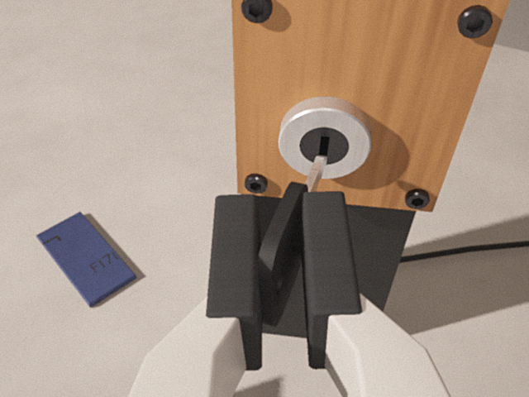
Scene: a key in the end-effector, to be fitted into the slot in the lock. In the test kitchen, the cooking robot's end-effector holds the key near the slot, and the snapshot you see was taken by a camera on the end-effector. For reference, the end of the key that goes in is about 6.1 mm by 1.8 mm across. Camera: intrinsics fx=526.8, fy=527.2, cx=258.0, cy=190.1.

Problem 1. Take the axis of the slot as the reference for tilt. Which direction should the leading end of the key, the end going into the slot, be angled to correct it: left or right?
left
